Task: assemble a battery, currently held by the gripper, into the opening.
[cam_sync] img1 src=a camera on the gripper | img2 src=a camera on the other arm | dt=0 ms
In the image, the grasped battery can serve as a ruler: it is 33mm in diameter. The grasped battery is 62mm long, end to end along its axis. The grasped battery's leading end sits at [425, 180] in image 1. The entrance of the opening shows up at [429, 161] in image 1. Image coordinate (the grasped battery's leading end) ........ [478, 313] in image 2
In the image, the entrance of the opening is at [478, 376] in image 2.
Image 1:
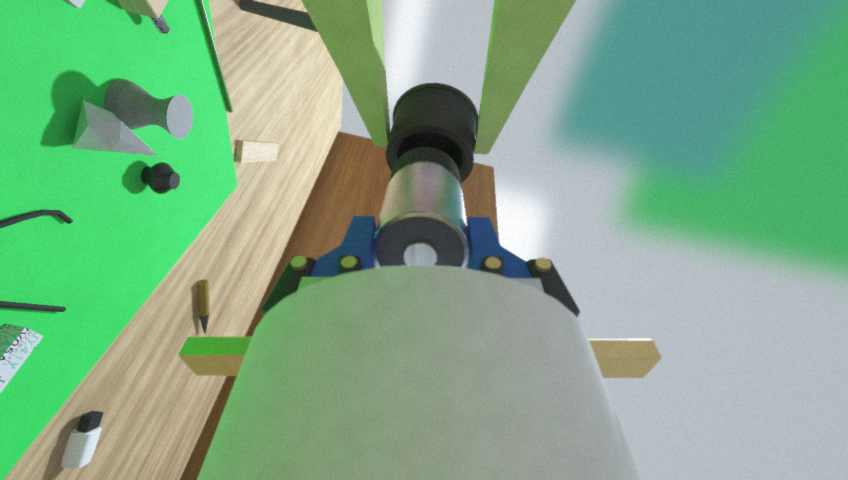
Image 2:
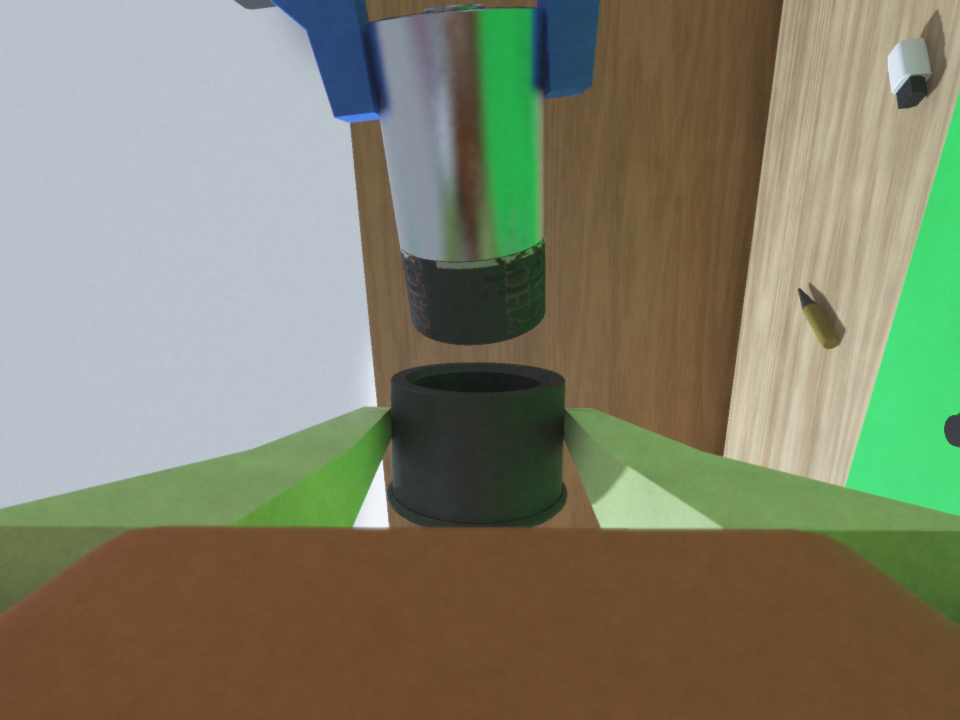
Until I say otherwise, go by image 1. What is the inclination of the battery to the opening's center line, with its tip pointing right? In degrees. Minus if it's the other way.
-2
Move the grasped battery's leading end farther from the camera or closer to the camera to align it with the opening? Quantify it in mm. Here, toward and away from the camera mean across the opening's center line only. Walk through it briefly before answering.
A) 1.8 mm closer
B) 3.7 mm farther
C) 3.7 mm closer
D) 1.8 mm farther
Image 1: tip at [425, 180], opening at [429, 161]
Image 2: tip at [478, 313], opening at [478, 376]
Let g be the gap along the axis, d the offset away from image 1's camera, and s the offset to the right in image 1
s ≈ -0.4 mm
In image 1 it looks 8.9 mm out along the axis: 0.69 g + 0.72 d = 8.9
In image 2 it looks 15.7 mm out along the axis: 0.98 g + 0.19 d + 0.02 s = 15.7
Solving: g = 16.7 mm, d = -3.7 mm
Answer: B
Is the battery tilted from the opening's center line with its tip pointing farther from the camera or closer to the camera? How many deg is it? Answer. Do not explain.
23 deg farther
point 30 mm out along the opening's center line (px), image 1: [422, 207]
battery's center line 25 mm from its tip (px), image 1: [423, 205]
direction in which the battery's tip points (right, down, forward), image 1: [0.03, -0.55, 0.83]
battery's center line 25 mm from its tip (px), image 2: [470, 212]
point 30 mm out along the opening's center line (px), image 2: [478, 259]
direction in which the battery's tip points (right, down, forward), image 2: [0.07, 0.85, 0.52]
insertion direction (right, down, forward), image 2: [-0.01, 0.99, 0.16]
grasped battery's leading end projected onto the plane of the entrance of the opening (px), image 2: [478, 379]
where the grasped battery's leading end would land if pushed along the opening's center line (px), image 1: [429, 156]
